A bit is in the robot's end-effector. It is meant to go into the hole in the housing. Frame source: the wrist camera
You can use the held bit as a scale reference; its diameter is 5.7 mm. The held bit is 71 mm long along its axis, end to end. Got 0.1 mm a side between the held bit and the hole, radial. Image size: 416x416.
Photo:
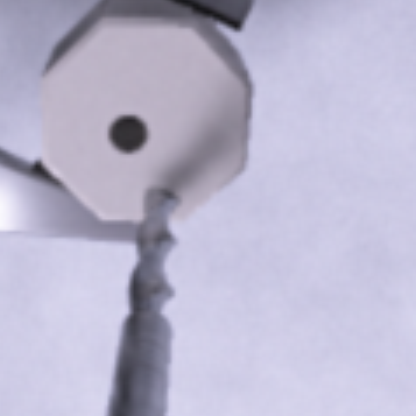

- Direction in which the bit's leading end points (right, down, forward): [0.08, -0.46, 0.88]
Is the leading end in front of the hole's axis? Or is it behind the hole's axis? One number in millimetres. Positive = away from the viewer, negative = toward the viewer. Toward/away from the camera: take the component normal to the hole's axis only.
9.0
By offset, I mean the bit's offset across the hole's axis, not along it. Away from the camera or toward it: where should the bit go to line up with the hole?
Toward it
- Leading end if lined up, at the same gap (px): (128, 139)
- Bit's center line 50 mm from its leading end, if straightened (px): (173, 383)
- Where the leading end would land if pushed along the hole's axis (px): (162, 190)
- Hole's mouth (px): (128, 134)
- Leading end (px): (163, 197)
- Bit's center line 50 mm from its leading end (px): (140, 384)
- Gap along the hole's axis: 2.7 mm
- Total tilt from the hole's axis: 4°
